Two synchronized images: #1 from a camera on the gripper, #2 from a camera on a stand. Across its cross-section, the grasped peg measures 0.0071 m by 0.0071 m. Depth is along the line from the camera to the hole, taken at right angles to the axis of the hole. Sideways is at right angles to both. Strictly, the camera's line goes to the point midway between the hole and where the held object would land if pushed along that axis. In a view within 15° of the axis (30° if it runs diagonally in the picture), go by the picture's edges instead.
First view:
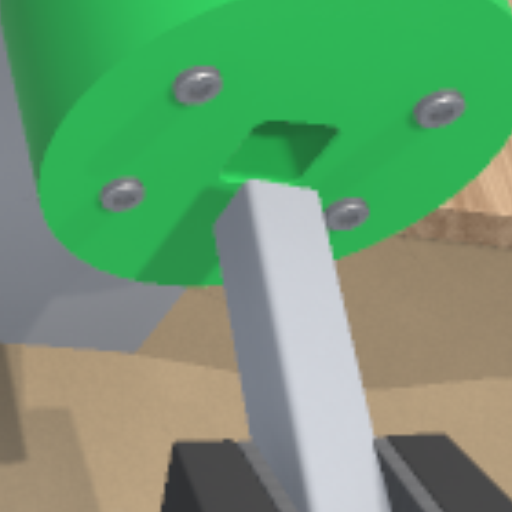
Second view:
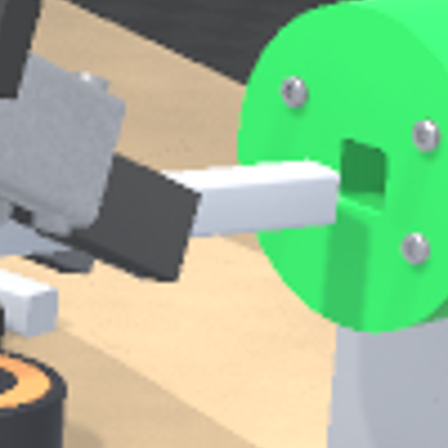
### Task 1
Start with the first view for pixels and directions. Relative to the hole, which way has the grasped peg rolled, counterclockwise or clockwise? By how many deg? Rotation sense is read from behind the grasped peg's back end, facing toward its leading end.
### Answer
0°
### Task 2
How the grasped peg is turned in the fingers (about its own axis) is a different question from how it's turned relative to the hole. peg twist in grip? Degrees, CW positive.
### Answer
+12°
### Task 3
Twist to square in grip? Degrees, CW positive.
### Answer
-12°
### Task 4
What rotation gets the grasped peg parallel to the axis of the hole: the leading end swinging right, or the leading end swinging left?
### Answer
Left
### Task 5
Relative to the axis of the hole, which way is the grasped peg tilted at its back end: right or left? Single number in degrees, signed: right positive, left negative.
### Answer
-4
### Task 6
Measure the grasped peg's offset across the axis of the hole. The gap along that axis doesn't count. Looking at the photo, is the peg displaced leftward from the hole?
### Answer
Yes
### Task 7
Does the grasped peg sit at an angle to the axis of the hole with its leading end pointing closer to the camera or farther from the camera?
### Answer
Farther
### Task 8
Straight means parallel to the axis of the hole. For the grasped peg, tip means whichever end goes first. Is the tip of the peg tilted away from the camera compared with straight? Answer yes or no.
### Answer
yes
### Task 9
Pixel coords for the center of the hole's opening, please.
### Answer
[279, 154]
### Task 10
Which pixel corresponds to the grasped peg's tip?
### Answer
[264, 210]
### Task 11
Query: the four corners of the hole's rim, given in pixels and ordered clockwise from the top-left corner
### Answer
[261, 121], [343, 129], [296, 186], [217, 179]
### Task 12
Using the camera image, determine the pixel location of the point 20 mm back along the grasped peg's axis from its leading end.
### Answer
[298, 378]
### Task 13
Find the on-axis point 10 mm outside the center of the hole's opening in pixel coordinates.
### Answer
[306, 237]
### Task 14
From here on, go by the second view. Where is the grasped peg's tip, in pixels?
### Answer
[320, 192]
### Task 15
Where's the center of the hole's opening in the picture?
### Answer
[361, 175]
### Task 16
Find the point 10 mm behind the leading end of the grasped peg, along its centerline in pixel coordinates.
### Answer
[259, 197]
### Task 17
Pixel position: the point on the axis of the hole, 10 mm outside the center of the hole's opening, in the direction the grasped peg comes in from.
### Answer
[307, 187]
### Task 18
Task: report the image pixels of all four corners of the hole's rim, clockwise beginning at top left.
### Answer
[341, 138], [387, 153], [381, 213], [336, 197]
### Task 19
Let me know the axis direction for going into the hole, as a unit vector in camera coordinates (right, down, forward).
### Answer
[0.78, -0.17, 0.60]
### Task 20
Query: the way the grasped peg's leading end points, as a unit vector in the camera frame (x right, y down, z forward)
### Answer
[0.85, -0.09, 0.52]
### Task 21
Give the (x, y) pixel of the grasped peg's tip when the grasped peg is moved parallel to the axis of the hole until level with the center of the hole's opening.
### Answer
[349, 185]
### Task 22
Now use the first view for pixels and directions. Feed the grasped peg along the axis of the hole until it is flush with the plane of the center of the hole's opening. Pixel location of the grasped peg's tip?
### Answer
[250, 165]
